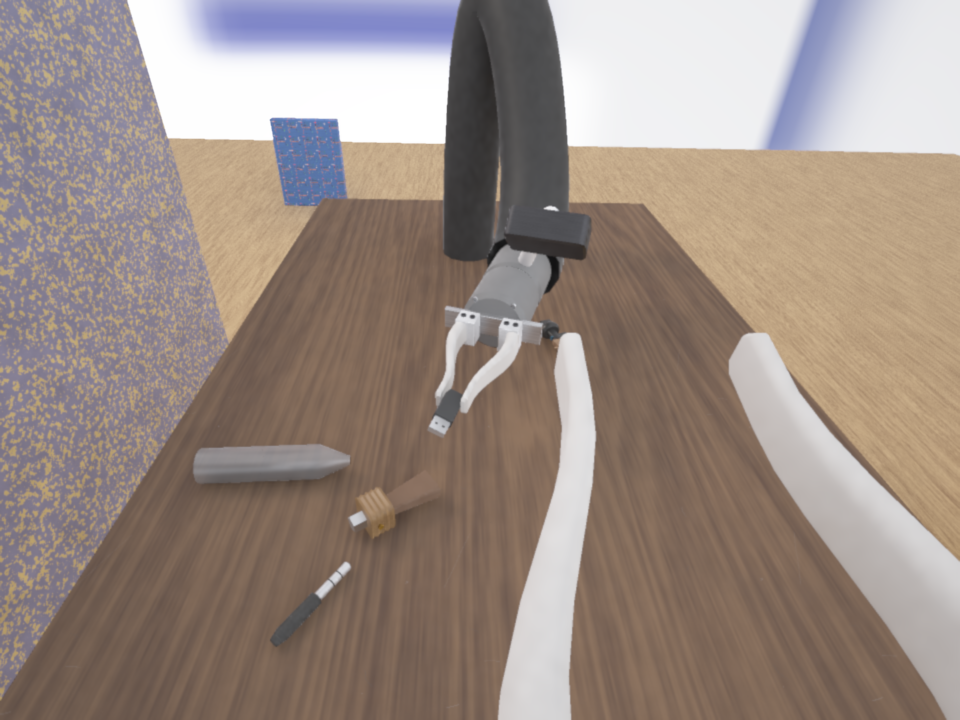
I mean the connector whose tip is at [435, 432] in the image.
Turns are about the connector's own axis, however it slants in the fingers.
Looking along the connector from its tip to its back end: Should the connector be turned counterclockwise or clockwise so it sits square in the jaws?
Counterclockwise
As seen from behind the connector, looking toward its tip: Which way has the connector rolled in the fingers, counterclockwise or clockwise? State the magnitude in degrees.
Counterclockwise, 19.2 degrees
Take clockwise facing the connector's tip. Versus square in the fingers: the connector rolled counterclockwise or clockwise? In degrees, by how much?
Clockwise, 19.2 degrees
